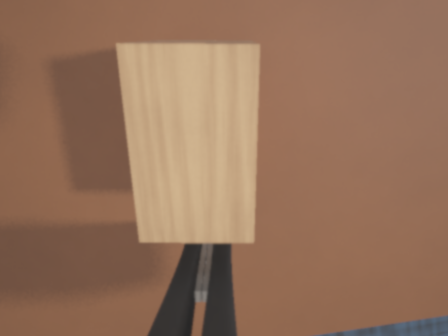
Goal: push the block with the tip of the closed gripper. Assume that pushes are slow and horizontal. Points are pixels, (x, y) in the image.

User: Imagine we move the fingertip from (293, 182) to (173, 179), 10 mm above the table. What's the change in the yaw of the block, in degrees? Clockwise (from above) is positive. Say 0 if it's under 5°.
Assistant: 54
